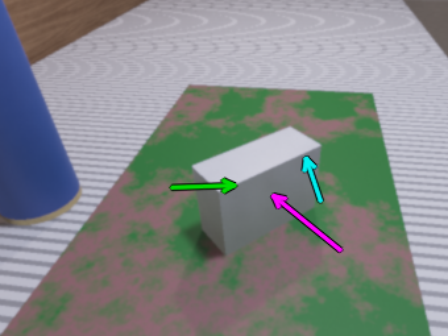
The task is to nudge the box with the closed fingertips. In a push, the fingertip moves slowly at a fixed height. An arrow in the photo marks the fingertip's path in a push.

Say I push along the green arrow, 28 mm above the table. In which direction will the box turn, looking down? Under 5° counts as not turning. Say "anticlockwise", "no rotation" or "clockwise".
anticlockwise
